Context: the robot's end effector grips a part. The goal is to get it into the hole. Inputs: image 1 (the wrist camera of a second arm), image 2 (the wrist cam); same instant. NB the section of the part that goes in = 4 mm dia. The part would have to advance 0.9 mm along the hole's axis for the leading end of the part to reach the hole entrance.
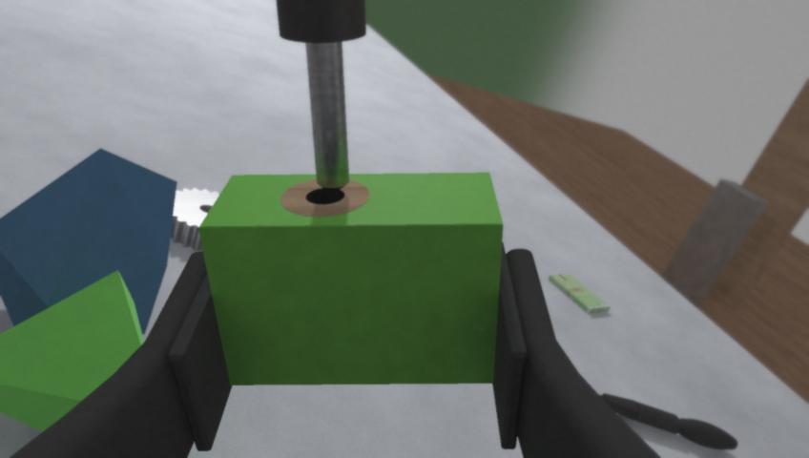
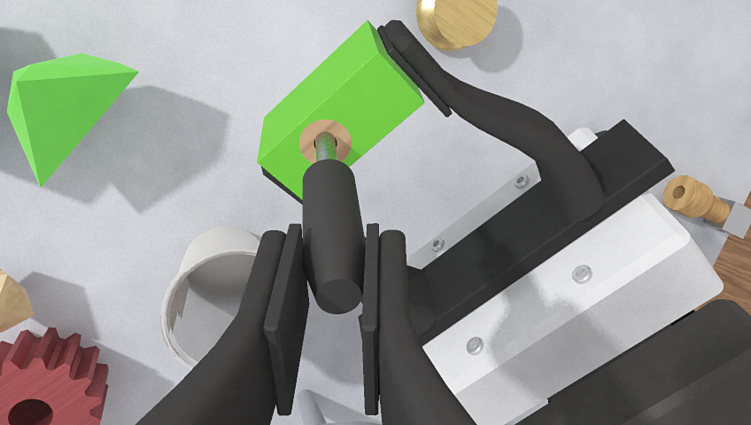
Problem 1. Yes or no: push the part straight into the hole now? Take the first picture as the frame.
No. Move the part 1.1 mm left and 0.9 mm toward the camera. Then guide it straight in.
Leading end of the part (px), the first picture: (333, 185)
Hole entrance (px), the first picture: (325, 196)
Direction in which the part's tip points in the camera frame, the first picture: [0.00, 0.88, 0.48]
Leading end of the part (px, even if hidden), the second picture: (325, 139)
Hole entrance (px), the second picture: (325, 143)
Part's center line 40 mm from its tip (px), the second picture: (335, 257)
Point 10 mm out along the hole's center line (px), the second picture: (326, 166)
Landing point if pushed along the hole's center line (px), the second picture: (324, 137)
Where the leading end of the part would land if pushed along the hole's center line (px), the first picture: (333, 192)
